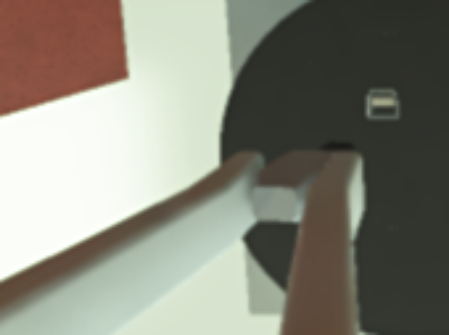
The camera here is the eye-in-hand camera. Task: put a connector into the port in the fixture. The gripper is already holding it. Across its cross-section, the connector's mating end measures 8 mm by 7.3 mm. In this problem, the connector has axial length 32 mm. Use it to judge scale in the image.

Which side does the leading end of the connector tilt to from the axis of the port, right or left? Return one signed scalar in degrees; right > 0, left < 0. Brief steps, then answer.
Leading end at (341, 156)
30 mm back along its center line: (278, 201)
If it were straight, that would be at (298, 212)
The difference has a component of 20.9 px left
At about 5.08 px/mm, that's 20.9 / 5.08 = 4.1 mm
Its tail end leans asin(4.1 / 30) = 8° that way, so its leading end points right
=> 8
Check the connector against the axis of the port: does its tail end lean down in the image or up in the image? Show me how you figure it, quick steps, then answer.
Leading end at (341, 156)
30 mm back along its center line: (278, 201)
If it were straight, that would be at (298, 212)
The difference has a component of 10.8 px up in the image
At about 4.78 px/mm, that's 10.8 / 4.78 = 2.3 mm
Its tail end leans asin(2.3 / 30) = 4° that way, so its leading end points down in the image
=> up
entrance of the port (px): (382, 103)
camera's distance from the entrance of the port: 22.3 cm
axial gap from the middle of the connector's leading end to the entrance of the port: 43.1 mm
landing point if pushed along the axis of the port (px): (382, 103)
